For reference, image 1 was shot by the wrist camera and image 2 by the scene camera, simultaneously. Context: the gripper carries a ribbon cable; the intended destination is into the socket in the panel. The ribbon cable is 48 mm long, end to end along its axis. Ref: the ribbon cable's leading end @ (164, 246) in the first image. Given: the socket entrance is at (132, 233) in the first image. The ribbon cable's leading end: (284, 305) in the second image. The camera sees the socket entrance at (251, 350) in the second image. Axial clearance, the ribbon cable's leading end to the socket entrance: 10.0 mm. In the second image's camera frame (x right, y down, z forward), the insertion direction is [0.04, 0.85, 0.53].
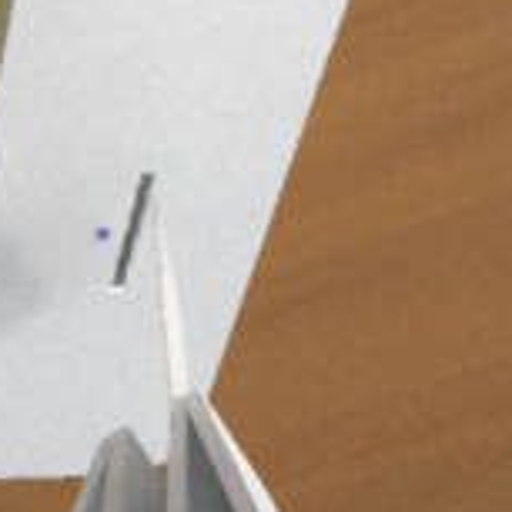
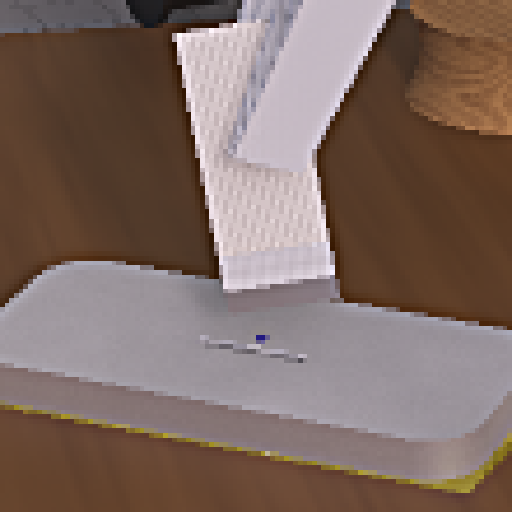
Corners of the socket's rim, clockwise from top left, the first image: (142, 174), (155, 174), (122, 289), (110, 289)
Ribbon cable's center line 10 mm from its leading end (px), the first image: (171, 320)
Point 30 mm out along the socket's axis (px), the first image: (186, 428)
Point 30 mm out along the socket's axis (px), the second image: (239, 190)
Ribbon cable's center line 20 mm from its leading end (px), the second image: (262, 191)
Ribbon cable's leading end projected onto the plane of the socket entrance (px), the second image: (288, 357)
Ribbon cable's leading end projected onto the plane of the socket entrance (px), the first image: (146, 191)
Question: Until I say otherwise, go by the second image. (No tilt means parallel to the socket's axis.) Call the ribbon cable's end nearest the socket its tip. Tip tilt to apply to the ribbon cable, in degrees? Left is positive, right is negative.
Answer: +7°
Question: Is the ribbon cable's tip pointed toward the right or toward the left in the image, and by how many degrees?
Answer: Toward the right, 7°
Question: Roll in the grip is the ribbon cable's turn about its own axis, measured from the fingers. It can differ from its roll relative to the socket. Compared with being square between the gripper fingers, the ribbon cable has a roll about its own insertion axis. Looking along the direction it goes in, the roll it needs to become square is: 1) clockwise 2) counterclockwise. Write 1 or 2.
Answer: 2
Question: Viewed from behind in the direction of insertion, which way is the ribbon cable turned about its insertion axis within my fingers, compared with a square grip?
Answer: Clockwise
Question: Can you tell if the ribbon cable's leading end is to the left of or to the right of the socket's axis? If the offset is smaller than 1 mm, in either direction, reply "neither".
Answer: Right
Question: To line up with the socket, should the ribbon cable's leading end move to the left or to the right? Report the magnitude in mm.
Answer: Left, 6 mm
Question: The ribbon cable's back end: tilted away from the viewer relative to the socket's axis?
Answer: Yes
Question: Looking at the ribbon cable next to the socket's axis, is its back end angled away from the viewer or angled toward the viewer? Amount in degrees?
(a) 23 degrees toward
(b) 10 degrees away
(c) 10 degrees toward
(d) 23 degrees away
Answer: b
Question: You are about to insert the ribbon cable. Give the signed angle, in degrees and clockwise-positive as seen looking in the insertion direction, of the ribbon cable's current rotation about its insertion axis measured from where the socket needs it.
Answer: -23°
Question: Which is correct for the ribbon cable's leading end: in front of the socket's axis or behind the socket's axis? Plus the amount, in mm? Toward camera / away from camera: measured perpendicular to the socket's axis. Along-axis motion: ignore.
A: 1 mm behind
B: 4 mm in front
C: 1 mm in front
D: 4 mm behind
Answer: B
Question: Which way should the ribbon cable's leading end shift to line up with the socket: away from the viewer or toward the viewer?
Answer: Away
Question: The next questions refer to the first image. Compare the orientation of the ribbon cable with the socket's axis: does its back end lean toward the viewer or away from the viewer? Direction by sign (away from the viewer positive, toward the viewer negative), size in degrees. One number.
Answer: 7
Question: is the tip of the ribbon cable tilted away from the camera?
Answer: no
